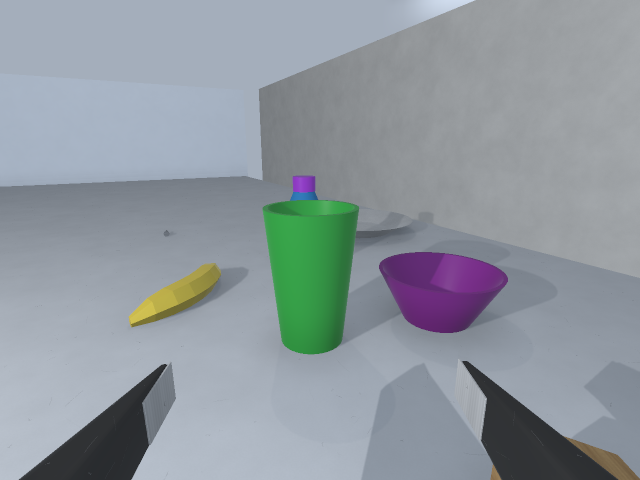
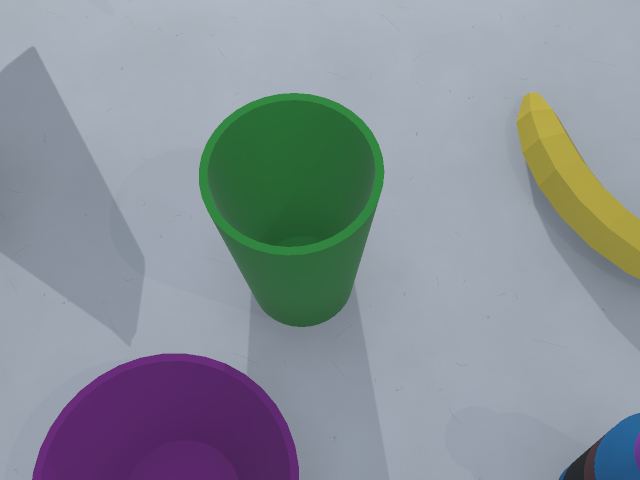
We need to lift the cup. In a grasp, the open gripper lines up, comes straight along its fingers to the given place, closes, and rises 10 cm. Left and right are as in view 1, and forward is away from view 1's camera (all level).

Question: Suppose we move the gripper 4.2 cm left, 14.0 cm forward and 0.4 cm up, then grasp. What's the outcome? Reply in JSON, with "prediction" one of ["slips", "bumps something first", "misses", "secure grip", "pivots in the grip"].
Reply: {"prediction": "bumps something first"}
